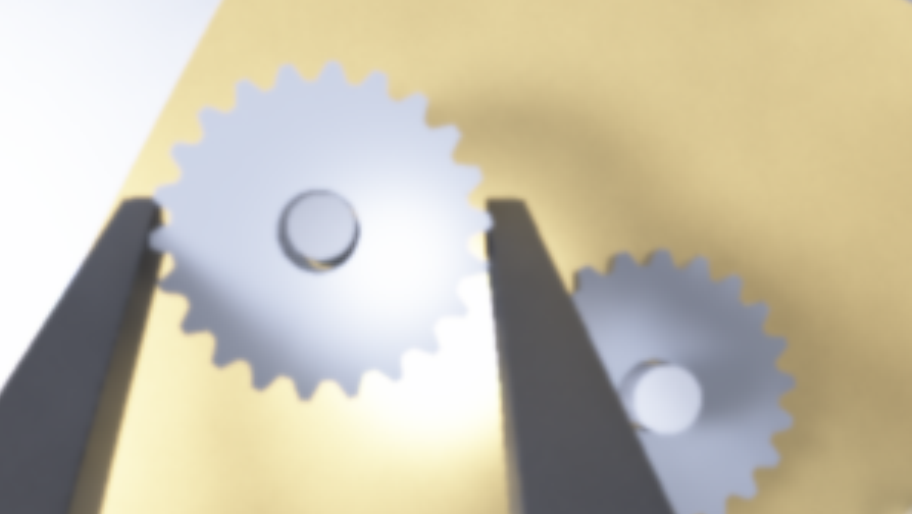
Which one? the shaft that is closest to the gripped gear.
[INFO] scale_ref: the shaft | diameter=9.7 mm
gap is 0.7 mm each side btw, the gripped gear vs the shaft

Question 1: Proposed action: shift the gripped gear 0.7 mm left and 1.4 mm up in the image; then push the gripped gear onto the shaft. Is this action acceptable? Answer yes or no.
No. Swing the gripped gear's tail end 3.5 degrees up in the image, pivoting on its leading end. Then make that move, and push it straight on.
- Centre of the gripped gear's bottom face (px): [323, 233]
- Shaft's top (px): [321, 225]
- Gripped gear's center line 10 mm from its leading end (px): [318, 231]
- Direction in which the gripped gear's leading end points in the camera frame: [-0.01, 0.11, 0.99]

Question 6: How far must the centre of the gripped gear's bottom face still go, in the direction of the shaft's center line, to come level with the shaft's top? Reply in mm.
Unclear from nearly end-on: roughly 0 to 18 mm. A look from the side would help.
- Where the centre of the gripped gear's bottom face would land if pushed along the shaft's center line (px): [325, 235]
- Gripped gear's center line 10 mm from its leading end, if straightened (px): [316, 226]
